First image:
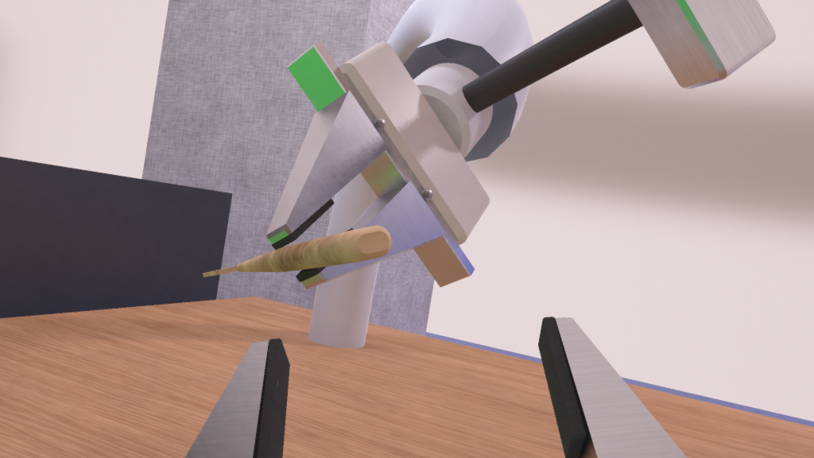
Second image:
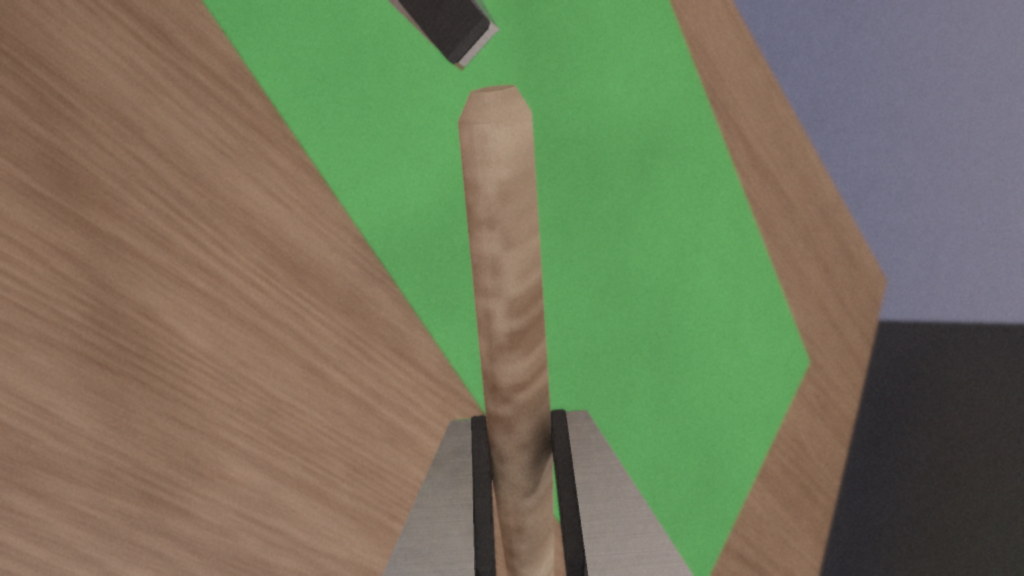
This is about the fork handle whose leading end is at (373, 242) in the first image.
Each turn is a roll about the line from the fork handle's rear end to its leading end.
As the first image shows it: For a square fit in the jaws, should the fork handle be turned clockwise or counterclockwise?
Counterclockwise

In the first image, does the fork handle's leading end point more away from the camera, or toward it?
Toward
